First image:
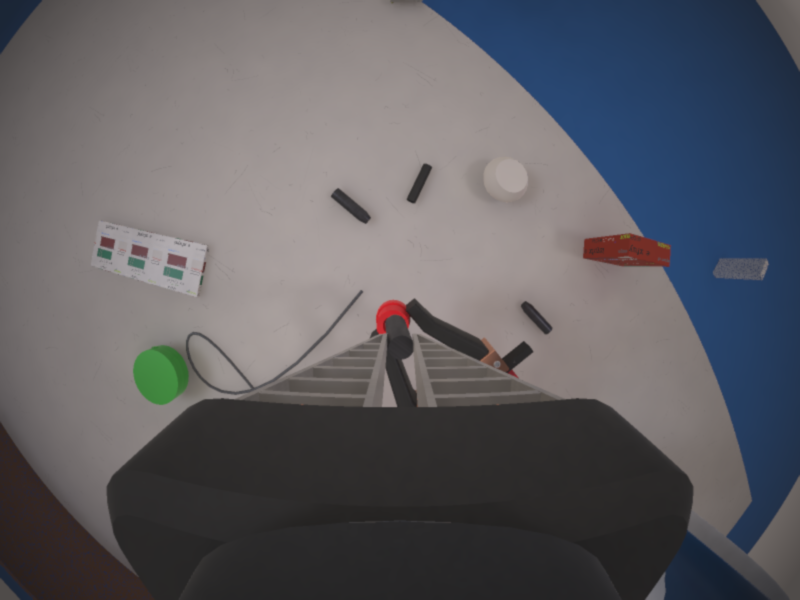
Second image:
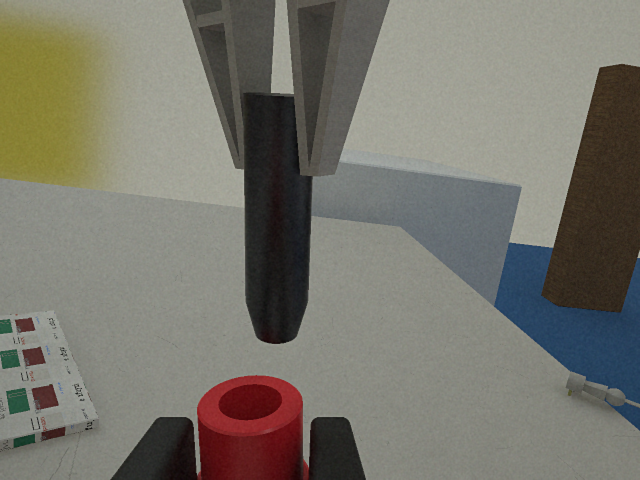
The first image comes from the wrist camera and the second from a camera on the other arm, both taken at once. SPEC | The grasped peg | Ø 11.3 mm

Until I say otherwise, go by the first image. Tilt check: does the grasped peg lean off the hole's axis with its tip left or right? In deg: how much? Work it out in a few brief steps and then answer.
Tip at (394, 321)
30 mm back along its center line: (399, 338)
If it were straight, that would be at (393, 336)
The difference has a component of 5.4 px right
At about 2.13 px/mm, that's 5.4 / 2.13 = 2.5 mm
Its tail end leans asin(2.5 / 30) = 5° that way, so its tip points left
=> left, 5 deg

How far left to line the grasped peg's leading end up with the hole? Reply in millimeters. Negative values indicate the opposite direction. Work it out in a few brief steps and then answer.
Tip at (394, 321), hole at (392, 325)
Gap along the axis ≈ 12.0 mm
Pushed straight in, it lands at (394, 316)
Its miss has a component of 2.4 px right
Scale that way ≈ 1.7 px/mm
Offset = 2.4 / 1.7 = 1.4 mm
=> 1.4

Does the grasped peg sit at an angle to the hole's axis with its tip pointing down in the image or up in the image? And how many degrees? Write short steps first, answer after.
Tip at (394, 321)
30 mm back along its center line: (399, 338)
If it were straight, that would be at (393, 336)
The difference has a component of 2.6 px down in the image
At about 2.04 px/mm, that's 2.6 / 2.04 = 1.3 mm
Its tail end leans asin(1.3 / 30) = 2° that way, so its tip points up in the image
=> up, 2 deg

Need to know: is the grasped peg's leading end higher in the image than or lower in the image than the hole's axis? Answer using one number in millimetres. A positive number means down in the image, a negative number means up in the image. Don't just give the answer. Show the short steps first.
Tip at (394, 321), hole at (392, 325)
Gap along the axis ≈ 12.0 mm
Pushed straight in, it lands at (394, 316)
Its miss has a component of 9.3 px up in the image
Scale that way ≈ 1.65 px/mm
Offset = 9.3 / 1.65 = 5.6 mm
=> -5.6
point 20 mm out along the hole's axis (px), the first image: (391, 335)
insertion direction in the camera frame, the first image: [0.00, -0.18, 0.98]
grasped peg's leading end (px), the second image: (276, 332)
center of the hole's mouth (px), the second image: (250, 401)
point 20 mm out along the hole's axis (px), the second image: (247, 298)
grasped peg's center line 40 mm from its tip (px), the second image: (279, 109)
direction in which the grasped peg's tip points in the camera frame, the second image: [-0.04, 0.95, 0.32]
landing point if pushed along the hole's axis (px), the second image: (277, 390)

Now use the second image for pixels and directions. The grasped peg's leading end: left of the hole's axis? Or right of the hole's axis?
right

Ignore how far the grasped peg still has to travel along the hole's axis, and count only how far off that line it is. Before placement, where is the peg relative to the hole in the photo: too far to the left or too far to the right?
It's too far to the right.
